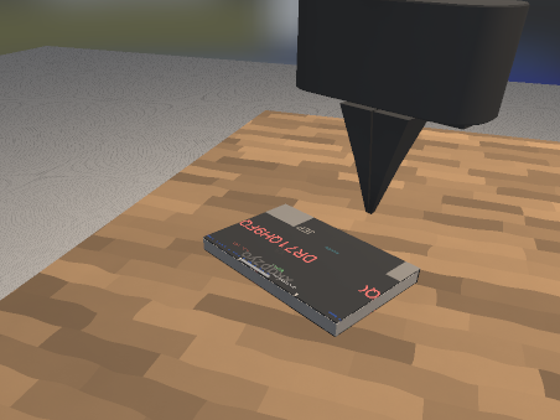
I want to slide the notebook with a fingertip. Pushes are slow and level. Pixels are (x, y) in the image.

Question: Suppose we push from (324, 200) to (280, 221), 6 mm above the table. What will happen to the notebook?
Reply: It slides, and turns counterclockwise by about 10° (seen from above).

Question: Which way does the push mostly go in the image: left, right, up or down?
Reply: left
